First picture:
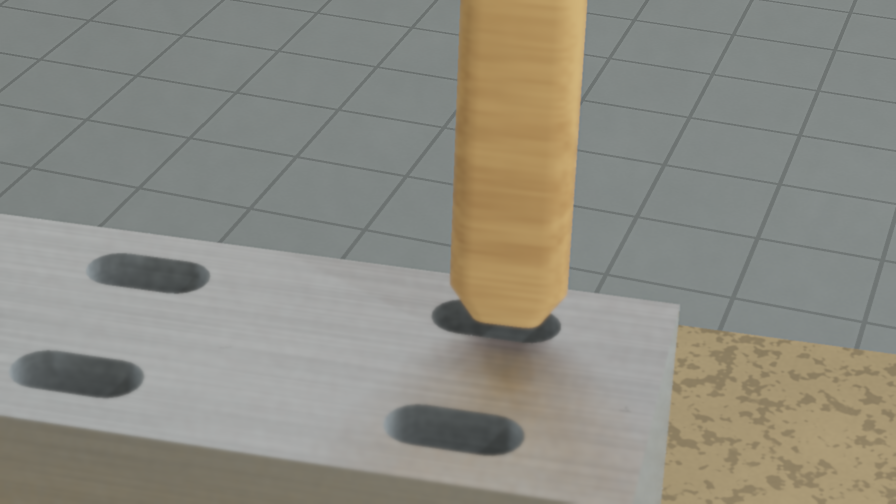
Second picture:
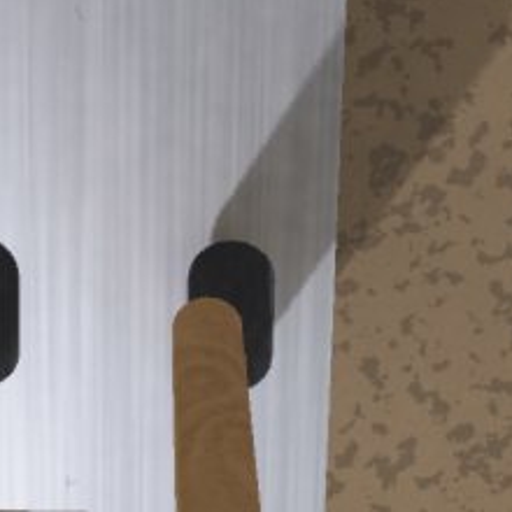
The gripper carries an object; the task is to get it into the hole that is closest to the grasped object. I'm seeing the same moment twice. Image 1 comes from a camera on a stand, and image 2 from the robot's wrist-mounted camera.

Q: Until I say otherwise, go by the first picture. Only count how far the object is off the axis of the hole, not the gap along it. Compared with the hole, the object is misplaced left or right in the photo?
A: Right
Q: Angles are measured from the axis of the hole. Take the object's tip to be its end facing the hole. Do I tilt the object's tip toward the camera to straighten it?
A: No.
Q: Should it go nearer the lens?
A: No
